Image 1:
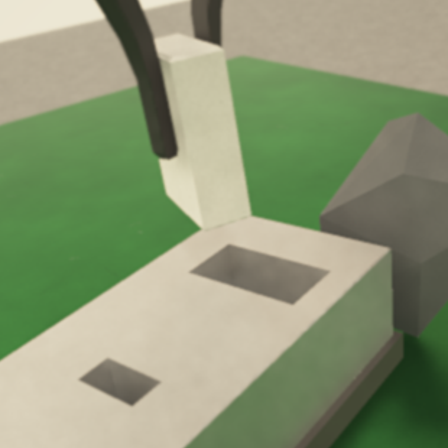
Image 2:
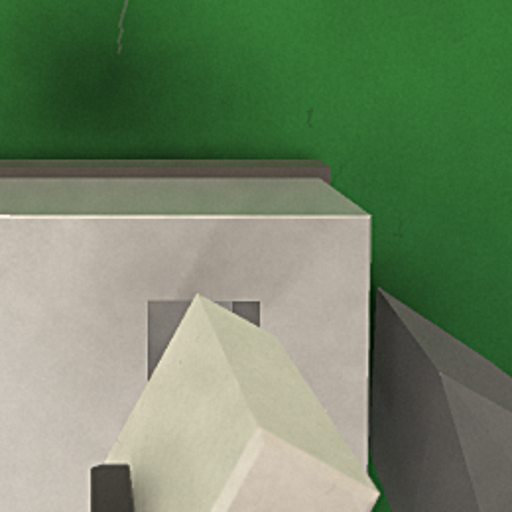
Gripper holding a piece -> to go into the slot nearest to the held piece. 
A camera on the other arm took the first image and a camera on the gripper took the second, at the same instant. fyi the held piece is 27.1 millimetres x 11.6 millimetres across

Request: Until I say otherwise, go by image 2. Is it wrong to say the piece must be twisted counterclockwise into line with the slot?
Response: No

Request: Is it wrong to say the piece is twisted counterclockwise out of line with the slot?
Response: Yes

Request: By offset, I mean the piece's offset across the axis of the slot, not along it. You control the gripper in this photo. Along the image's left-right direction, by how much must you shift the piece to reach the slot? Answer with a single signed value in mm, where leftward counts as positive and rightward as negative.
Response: -2.4 mm

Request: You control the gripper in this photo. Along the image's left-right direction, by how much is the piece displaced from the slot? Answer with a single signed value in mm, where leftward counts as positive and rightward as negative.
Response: +2.4 mm

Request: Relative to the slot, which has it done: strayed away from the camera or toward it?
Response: toward

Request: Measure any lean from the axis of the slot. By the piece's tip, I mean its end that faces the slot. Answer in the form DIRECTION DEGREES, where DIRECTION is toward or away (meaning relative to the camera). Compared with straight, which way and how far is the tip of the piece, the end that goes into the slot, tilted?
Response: away 3

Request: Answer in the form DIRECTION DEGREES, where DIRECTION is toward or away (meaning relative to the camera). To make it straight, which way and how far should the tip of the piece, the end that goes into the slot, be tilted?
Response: toward 3

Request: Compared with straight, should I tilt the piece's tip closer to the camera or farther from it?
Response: Closer to the camera.

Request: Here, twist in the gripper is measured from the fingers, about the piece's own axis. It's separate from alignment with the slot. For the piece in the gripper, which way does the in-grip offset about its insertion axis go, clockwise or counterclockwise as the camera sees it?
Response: clockwise

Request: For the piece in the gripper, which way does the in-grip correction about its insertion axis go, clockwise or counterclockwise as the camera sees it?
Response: counterclockwise

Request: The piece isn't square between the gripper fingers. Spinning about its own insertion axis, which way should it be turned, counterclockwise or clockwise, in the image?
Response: counterclockwise
